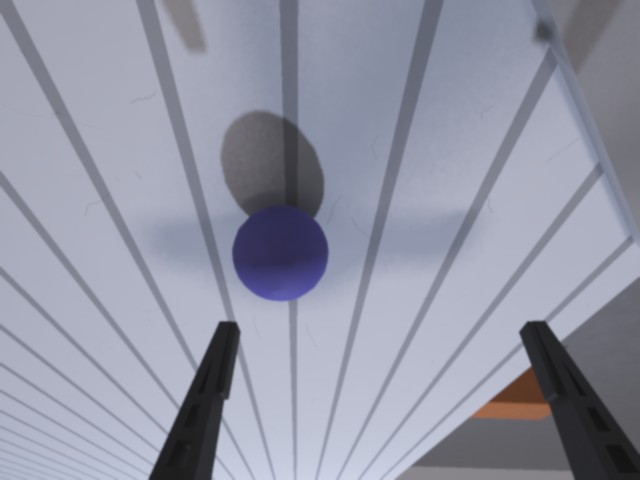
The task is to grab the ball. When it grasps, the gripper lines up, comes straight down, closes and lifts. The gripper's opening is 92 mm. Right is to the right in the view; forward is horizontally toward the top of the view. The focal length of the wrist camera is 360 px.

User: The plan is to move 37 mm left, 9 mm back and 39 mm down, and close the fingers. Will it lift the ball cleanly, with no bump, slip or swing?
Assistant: Yes

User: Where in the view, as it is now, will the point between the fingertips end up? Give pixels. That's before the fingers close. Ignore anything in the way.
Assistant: (279, 250)

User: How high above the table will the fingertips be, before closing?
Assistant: 19 mm

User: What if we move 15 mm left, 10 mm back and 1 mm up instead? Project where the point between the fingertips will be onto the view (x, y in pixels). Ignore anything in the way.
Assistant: (330, 342)

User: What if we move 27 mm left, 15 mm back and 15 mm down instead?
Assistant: (300, 310)
